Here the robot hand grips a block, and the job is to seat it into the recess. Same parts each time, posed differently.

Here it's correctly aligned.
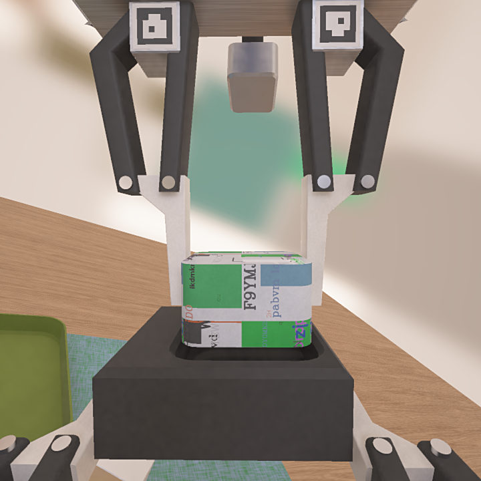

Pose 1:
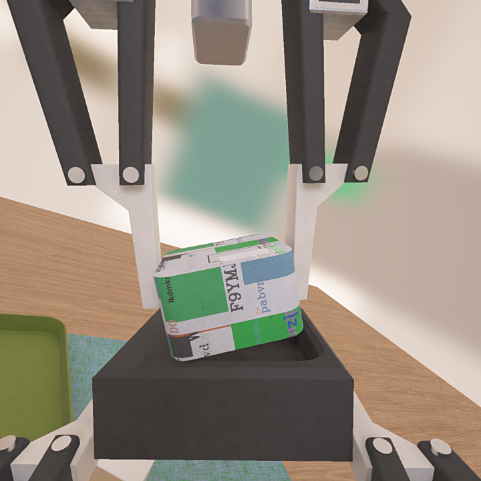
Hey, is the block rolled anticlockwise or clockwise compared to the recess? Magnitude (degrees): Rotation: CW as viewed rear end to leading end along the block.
8° anticlockwise

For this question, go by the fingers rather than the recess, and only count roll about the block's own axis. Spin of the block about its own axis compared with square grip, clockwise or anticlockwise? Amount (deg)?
1° anticlockwise

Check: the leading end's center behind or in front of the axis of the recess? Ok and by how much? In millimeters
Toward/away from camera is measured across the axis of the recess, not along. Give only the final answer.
4 mm in front

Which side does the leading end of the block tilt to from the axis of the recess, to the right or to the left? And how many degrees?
9° right

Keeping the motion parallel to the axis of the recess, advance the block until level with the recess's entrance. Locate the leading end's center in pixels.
(232, 334)

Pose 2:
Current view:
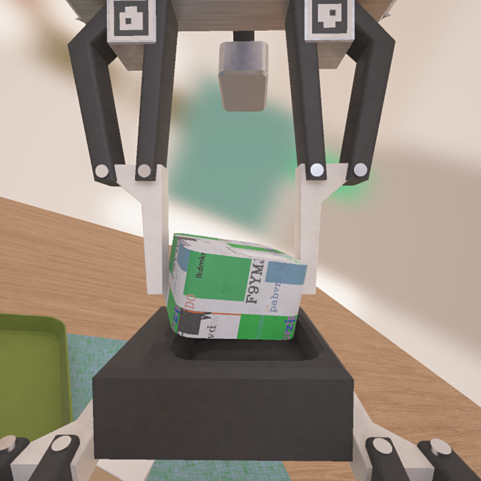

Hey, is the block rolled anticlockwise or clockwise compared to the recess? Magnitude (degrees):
19° anticlockwise

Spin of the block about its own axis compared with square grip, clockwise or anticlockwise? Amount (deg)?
19° anticlockwise

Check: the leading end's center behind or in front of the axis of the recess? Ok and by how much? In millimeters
1 mm behind

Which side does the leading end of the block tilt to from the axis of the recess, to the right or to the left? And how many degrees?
10° left

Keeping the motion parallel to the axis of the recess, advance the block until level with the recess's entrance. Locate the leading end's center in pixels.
(223, 329)

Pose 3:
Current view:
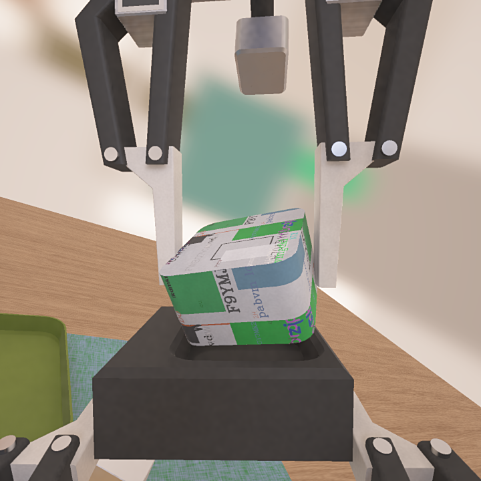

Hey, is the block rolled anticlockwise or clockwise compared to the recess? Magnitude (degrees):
18° clockwise

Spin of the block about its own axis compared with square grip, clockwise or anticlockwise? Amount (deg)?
11° clockwise

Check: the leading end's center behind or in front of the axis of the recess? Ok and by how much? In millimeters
5 mm in front

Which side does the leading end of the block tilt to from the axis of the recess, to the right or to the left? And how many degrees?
15° right

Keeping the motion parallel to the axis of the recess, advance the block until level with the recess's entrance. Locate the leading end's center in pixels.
(256, 335)

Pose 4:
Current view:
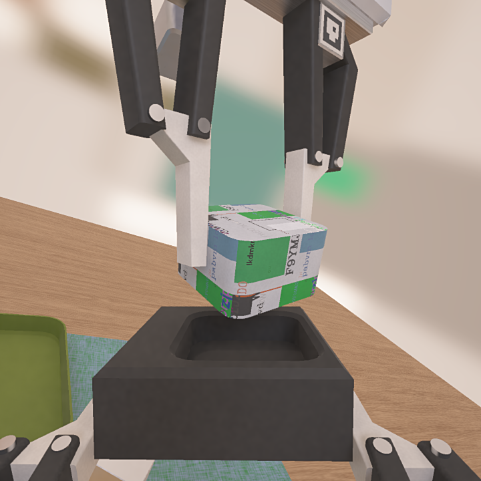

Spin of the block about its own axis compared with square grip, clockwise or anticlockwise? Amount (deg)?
1° anticlockwise

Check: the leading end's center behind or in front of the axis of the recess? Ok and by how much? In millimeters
6 mm behind

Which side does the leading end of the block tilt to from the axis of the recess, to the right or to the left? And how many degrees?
6° left

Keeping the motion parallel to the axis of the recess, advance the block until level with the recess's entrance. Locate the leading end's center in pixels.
(244, 324)

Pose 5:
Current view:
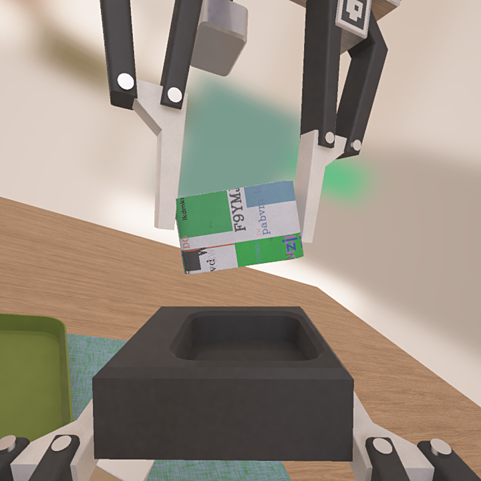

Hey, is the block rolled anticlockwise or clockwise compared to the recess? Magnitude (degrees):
2° clockwise

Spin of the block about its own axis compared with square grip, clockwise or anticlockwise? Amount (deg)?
27° clockwise

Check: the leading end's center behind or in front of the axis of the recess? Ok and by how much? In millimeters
8 mm behind

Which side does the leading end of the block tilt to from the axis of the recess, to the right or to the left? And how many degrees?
9° right

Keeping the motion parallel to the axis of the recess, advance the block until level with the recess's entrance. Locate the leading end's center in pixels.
(244, 323)

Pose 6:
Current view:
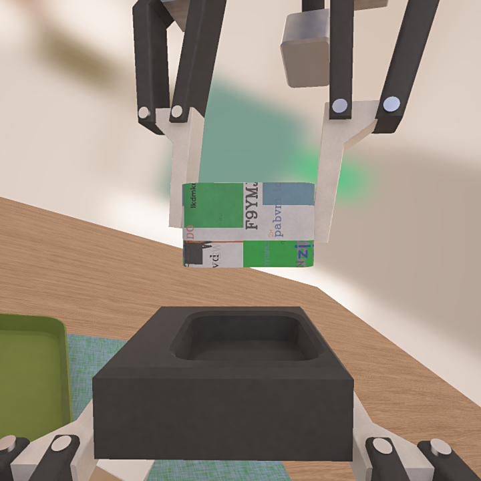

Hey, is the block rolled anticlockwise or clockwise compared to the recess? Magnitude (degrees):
0°

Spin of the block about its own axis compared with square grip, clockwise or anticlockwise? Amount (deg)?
17° anticlockwise

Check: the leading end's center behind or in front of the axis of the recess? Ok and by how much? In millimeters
0 mm

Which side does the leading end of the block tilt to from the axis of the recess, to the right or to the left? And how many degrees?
0°

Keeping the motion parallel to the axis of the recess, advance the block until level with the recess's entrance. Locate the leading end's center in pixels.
(247, 330)

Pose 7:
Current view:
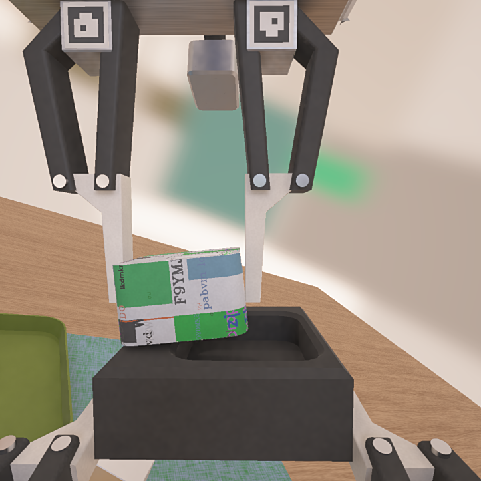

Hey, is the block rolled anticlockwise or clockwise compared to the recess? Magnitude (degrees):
1° anticlockwise

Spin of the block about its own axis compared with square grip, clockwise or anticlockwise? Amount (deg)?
0°

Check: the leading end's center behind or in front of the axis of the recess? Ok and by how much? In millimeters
3 mm behind

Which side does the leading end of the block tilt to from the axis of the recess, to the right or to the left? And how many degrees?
5° right

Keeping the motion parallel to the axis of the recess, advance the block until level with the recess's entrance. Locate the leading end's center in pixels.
(192, 328)
